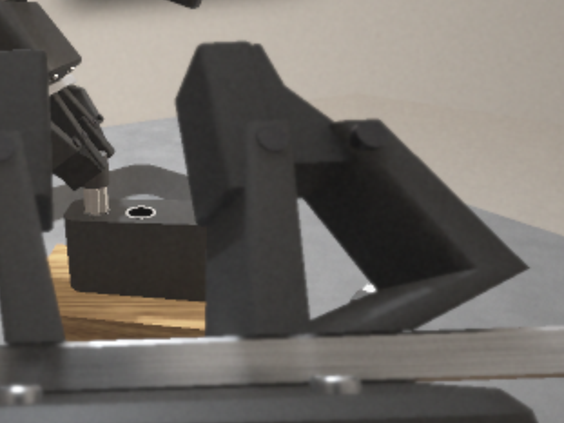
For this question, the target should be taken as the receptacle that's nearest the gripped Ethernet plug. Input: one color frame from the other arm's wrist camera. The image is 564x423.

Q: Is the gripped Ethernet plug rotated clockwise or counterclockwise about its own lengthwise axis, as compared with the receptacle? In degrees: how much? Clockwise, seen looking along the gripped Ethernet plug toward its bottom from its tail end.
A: Unclear from this view: somewhere between 26° clockwise and 14° counterclockwise. A closer look or another angle would help.
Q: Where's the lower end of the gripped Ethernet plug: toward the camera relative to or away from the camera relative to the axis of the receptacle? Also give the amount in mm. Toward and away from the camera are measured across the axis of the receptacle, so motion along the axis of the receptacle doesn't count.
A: Unclear from this view: probably between 2.0 mm toward and 9.0 mm away. A closer look or another angle would help.
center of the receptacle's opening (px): (97, 211)
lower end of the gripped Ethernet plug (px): (97, 210)
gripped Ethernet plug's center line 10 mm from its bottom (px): (95, 193)
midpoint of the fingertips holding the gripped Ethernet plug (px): (95, 170)
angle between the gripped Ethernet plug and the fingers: 35°
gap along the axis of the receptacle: 0.2 mm
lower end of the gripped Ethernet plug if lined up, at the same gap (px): (97, 210)
